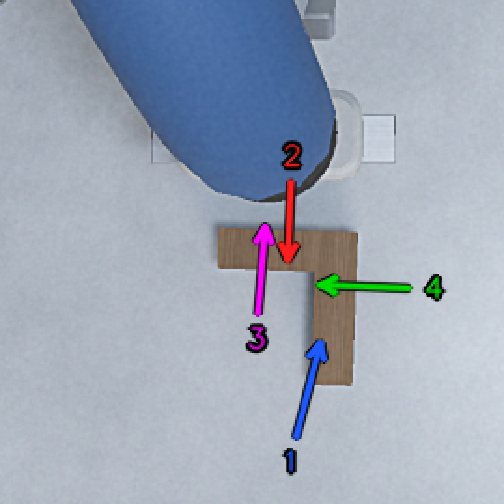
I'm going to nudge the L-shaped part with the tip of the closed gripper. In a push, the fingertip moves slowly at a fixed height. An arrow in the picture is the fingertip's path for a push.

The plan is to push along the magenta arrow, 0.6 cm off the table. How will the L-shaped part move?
It slides, and turns clockwise by about 25° (seen from above).

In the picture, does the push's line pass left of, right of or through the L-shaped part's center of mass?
Left of it

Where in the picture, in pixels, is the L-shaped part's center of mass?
(309, 284)

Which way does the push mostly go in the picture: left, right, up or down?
up

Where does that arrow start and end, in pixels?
From (258, 313) to (265, 226)
